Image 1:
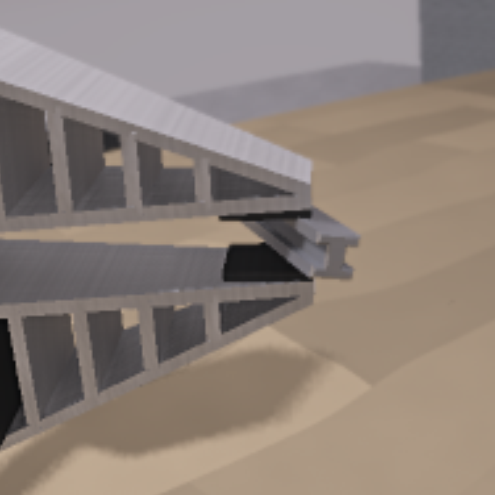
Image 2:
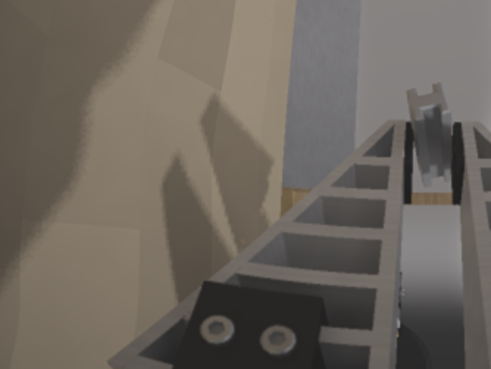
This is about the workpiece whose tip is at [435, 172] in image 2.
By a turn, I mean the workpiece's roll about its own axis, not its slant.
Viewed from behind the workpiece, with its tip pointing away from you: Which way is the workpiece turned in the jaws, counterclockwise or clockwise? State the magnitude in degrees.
15° counterclockwise

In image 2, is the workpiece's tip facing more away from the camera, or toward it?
away

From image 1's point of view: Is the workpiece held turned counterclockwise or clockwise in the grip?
clockwise

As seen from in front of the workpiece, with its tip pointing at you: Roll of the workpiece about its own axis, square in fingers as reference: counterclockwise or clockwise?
clockwise

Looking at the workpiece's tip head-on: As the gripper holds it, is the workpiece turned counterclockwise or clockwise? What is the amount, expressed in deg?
15° clockwise
